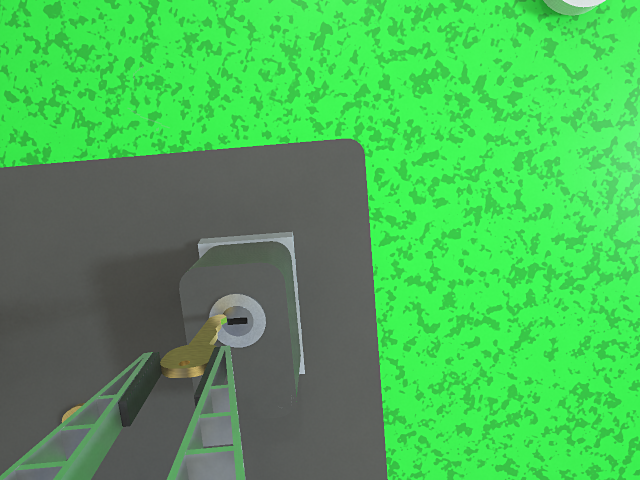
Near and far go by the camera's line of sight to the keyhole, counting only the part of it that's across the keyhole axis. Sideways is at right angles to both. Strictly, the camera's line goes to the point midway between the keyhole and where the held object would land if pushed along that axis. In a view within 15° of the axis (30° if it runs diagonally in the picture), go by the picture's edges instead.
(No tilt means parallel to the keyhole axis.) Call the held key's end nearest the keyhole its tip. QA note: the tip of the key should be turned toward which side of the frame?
Left
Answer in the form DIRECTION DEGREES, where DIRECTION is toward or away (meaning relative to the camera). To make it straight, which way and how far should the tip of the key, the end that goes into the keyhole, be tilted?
away 2.2
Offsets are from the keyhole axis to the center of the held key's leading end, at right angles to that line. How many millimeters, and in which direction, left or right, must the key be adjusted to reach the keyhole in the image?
7.1 mm, right
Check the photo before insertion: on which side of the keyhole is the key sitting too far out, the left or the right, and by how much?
The left, 7.1 mm
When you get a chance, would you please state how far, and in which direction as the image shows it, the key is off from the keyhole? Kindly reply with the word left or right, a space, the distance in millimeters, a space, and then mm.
left 7.1 mm
